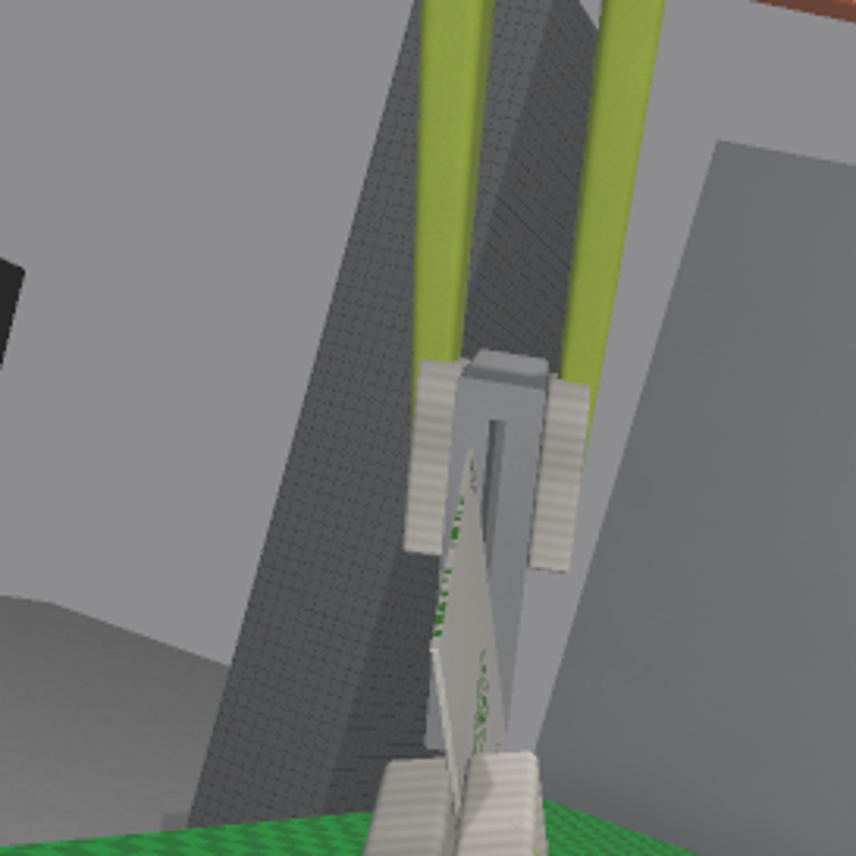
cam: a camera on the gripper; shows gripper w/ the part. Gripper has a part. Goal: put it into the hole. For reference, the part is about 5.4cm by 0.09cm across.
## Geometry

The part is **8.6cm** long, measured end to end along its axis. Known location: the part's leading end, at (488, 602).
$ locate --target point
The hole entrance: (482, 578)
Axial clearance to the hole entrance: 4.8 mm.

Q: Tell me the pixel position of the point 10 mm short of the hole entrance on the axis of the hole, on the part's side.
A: (478, 594)

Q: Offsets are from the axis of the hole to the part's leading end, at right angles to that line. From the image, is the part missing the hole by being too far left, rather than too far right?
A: No

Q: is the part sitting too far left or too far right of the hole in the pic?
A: too far right

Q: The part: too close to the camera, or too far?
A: Too far

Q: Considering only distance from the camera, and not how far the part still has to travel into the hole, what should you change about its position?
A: Move it closer to the camera

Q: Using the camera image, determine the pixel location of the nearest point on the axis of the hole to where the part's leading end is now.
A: (480, 585)

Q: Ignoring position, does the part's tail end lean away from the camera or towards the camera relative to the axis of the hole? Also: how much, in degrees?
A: Away, 4°

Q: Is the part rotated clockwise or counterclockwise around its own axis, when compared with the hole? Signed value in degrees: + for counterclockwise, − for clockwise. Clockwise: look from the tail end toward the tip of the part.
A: 12

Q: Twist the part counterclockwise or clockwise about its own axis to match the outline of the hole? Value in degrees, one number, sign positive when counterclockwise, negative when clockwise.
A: -12

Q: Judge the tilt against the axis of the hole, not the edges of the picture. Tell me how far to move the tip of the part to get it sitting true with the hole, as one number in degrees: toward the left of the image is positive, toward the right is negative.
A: -2°

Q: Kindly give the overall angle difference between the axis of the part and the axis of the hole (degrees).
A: 5°
